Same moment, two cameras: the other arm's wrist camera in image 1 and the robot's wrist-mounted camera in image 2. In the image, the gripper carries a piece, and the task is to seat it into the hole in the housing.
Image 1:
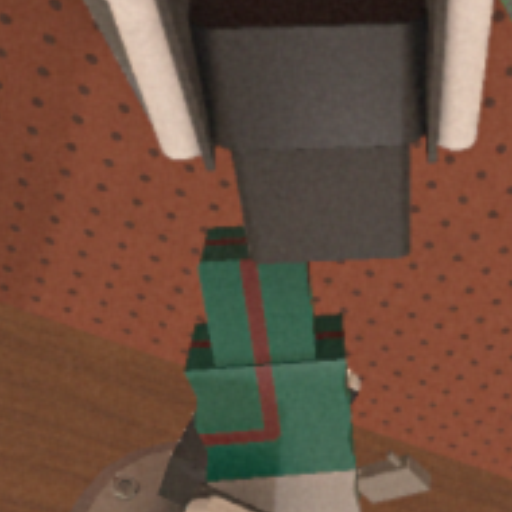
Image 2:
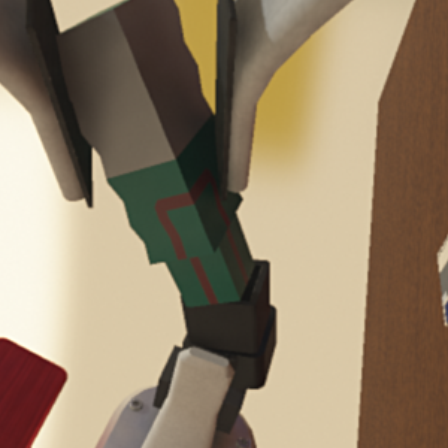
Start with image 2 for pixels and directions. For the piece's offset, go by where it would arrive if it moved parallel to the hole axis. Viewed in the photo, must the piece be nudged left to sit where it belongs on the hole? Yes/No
No
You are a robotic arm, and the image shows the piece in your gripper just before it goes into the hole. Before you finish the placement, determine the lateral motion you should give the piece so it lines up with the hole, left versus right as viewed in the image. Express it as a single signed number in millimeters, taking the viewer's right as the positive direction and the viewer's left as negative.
+1.0 mm
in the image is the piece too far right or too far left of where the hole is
too far left
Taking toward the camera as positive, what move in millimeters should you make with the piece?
-9.0 mm
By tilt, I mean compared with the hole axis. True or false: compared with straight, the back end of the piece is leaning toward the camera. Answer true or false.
false
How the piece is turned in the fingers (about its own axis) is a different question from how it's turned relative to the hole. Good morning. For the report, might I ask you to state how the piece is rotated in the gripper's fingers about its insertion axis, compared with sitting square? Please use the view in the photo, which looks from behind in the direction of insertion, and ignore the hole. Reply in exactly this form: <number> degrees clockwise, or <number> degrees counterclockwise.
24 degrees clockwise
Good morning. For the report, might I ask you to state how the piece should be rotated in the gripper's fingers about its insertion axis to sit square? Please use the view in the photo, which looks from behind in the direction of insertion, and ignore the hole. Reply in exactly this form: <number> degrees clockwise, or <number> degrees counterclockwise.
24 degrees counterclockwise
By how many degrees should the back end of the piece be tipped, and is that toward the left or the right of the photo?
15°, toward the right.
